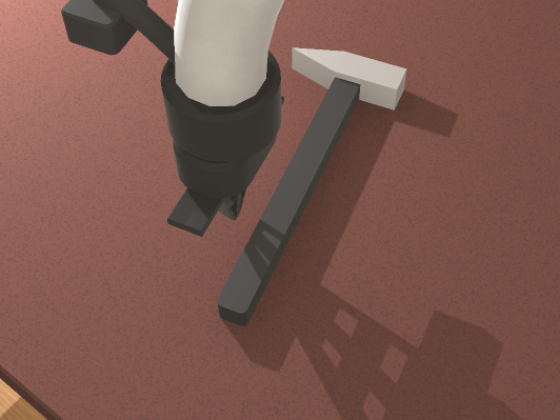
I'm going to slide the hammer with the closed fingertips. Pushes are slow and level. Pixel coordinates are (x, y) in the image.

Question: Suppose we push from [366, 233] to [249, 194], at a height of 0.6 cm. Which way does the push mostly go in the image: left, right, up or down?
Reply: left

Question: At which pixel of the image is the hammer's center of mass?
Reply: [348, 91]

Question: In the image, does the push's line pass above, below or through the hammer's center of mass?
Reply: Below it

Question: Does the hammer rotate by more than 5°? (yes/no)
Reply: yes
